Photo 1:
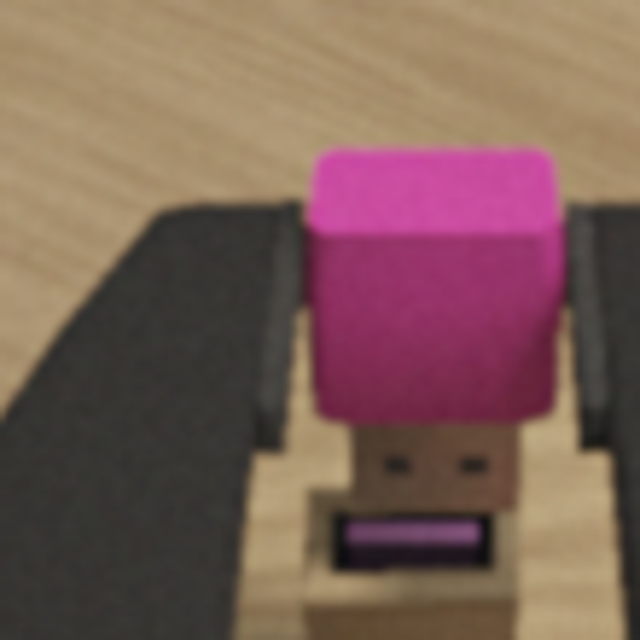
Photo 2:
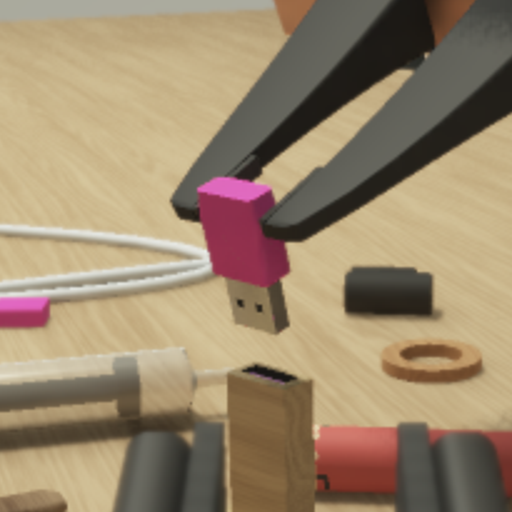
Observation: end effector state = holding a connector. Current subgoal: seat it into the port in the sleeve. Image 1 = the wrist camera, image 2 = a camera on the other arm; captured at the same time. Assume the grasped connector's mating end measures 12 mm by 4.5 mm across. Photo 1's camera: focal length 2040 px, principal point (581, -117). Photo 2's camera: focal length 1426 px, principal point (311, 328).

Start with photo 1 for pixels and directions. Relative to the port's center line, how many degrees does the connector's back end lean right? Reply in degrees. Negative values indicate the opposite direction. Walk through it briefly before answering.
Bottom at (436, 487)
30 mm back along its center line: (434, 196)
If it were straight, that would be at (440, 294)
The difference has a component of 6.1 px left
At about 16.44 px/mm, that's 6.1 / 16.44 = 0.4 mm
Its back end leans asin(0.4 / 30) = 1° that way, so its bottom points right
Answer: -1
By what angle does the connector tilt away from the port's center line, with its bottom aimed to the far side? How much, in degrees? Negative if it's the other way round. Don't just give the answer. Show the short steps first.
If it were straight, the connector would be seen about 22° from end-on
It's seen about 35° from end-on
Its back end leans 35 - 22 = 13° to the far side, so its bottom points to the near side
Answer: -13
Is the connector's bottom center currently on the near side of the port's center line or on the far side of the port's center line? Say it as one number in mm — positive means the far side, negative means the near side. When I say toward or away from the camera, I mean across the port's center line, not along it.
0.0
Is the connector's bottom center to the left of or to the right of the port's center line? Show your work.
Bottom at (436, 487), port at (412, 540)
Gap along the axis ≈ 10.2 mm
Pushed straight in, it lands at (436, 539)
Its miss has a component of 23.2 px right
Scale that way ≈ 13.34 px/mm
Offset = 23.2 / 13.34 = 1.7 mm
Answer: right
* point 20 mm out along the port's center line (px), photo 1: (412, 432)
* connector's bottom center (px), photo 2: (262, 325)
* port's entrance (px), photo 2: (269, 374)
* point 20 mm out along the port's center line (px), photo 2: (267, 280)
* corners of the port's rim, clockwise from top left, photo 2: (239, 370), (256, 364), (300, 377), (283, 383)
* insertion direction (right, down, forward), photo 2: [0.01, 0.95, 0.30]
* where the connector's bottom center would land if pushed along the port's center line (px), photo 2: (263, 372)
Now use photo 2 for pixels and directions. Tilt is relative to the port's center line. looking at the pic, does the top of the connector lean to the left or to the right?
left
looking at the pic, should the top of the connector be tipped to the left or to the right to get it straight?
right
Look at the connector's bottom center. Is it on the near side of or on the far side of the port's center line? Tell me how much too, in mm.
1.2 mm to the far side
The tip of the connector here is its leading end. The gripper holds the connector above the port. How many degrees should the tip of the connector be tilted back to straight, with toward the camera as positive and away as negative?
+11°
